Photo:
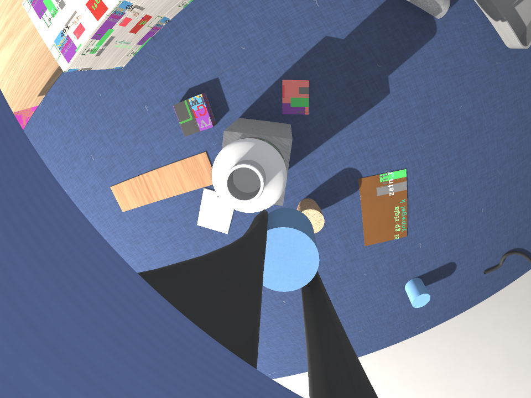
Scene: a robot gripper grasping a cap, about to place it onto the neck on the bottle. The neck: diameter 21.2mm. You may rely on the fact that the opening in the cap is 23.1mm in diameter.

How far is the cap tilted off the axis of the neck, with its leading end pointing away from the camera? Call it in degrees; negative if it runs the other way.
2.8
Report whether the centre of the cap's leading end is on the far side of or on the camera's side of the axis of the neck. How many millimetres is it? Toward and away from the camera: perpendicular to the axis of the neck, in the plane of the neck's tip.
18.6 mm to the far side
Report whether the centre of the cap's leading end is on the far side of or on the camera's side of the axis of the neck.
Far side
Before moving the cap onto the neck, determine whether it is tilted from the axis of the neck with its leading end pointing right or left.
Right
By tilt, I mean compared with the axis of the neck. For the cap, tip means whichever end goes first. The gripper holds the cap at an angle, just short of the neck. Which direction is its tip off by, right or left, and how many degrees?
Right, 3.9 degrees
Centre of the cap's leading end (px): (286, 234)
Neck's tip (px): (243, 184)
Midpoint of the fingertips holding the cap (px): (284, 237)
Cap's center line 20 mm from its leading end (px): (284, 249)
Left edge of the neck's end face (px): (224, 180)
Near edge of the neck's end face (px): (246, 164)
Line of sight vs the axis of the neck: 13.6°
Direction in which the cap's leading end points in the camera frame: [0.11, -0.19, 0.98]
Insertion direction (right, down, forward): [0.05, -0.25, 0.97]
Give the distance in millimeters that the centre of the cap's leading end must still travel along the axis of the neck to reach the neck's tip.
Can't tell exactly when looking along the axis: roughly 0 to 15 mm. A side view would settle it.
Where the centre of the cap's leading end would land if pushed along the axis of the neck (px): (285, 226)
